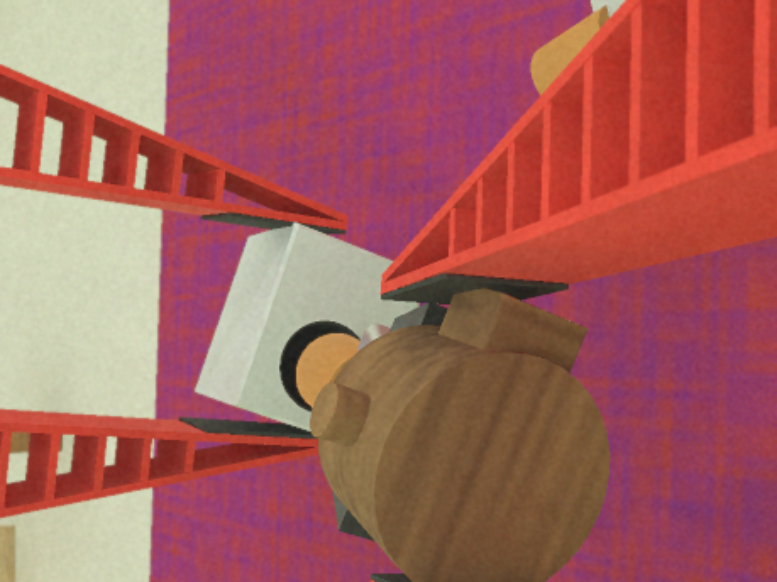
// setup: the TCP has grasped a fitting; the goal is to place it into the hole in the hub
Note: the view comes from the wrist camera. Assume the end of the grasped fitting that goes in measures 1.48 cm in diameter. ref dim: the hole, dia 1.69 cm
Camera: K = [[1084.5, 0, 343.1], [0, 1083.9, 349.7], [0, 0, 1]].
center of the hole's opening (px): (324, 367)
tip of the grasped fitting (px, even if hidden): (333, 372)
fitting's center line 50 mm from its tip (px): (446, 447)
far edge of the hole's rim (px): (365, 373)
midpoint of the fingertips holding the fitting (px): (431, 437)
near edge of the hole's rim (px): (283, 360)
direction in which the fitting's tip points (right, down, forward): [-0.33, -0.19, 0.93]
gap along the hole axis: 12 mm
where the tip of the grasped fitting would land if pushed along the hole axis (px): (315, 369)
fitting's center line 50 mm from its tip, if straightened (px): (441, 389)
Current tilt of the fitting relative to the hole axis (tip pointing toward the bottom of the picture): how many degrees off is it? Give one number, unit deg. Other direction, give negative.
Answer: -9
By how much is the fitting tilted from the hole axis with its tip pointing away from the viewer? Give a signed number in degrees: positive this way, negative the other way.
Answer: -3
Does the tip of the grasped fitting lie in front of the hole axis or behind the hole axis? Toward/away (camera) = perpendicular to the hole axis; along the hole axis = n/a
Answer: in front
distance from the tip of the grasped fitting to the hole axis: 2 mm
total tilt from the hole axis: 10°
